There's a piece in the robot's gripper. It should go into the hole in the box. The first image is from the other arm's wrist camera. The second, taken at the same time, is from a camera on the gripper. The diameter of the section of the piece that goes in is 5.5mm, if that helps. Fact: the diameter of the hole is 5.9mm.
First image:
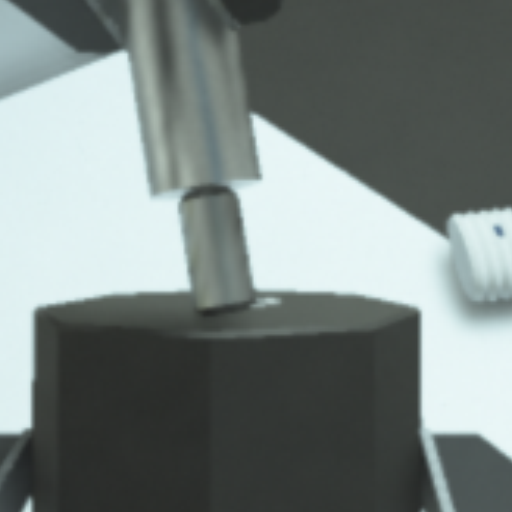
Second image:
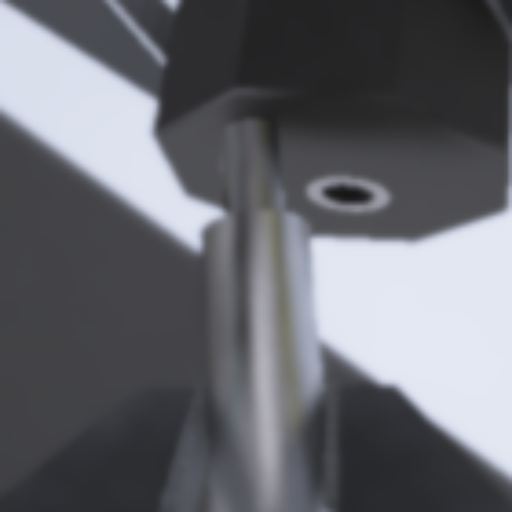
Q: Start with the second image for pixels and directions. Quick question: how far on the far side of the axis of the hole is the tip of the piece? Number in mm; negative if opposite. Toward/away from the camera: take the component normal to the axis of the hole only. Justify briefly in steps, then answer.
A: The second image: tip at (248, 124), hole at (348, 194)
The first image: tip at (226, 313), hole at (238, 301)
Let g be the gap along the axis, d the offset away from the second image's camera, and s the offset to the right in the second image
s ≈ -10.9 mm
In the second image it looks -5.6 mm out along the axis: 0.92 g + 0.39 d + 0.02 s = -5.6
In the first image it looks -1.1 mm across the axis (right is positive): 0.6 d - 0.8 s = -1.1
Solving: g = 1.1 mm, d = -16.4 mm
Answer: -16.4
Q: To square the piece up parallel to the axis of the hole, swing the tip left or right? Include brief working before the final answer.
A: Tip at (248, 124)
30 mm back along its center line: (267, 442)
If it were straight, that would be at (200, 442)
The difference has a component of 66.4 px right
At about 11.91 px/mm, that's 66.4 / 11.91 = 5.6 mm
Its tail end leans asin(5.6 / 30) = 11° that way, so its tip points left
Answer: Right
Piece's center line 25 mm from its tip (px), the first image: (181, 37)
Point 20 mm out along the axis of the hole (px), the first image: (239, 113)
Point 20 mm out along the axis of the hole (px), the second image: (329, 377)
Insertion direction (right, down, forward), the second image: [0.09, -0.87, 0.48]
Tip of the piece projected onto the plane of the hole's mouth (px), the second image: (250, 114)
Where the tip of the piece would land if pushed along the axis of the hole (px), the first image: (226, 325)
